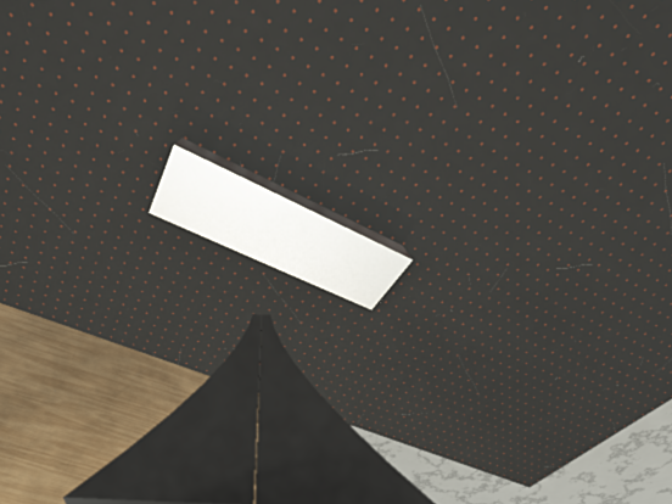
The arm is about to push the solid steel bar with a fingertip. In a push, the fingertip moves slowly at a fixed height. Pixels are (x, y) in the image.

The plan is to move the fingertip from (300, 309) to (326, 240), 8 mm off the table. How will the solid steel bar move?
It slides, and turns counterclockwise by about 20° (seen from above).
